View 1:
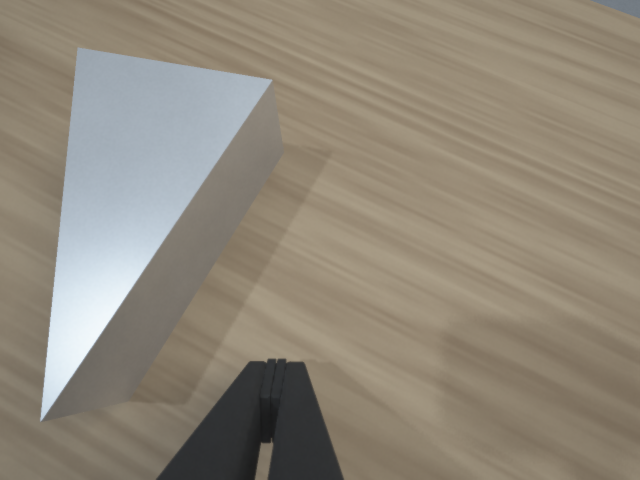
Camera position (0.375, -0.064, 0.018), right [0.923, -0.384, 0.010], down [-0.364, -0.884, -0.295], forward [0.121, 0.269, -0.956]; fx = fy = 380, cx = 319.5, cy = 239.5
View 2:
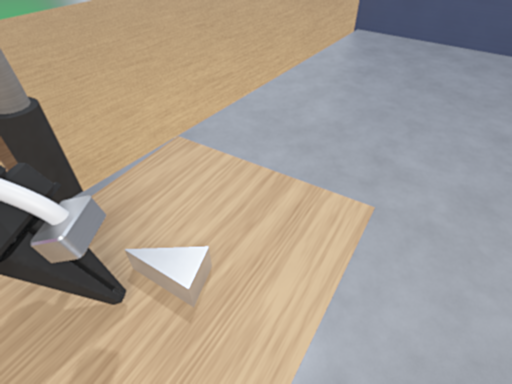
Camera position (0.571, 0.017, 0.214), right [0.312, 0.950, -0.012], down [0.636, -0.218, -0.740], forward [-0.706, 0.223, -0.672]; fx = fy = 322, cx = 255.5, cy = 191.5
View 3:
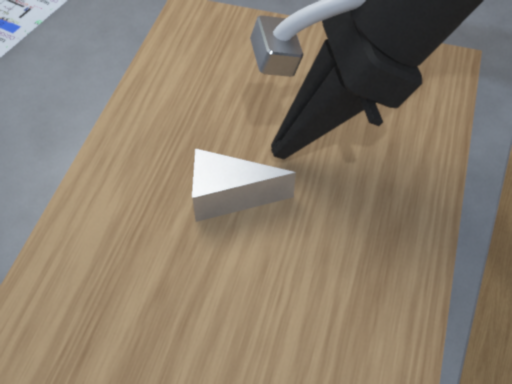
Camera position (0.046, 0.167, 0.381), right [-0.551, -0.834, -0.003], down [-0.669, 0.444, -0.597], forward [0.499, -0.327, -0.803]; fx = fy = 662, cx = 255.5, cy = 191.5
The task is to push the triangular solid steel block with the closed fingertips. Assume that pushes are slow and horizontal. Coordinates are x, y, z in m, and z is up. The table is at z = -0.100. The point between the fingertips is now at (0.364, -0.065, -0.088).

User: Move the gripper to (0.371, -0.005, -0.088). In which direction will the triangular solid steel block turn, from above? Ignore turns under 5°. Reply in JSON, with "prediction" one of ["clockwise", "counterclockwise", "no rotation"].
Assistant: {"prediction": "counterclockwise"}
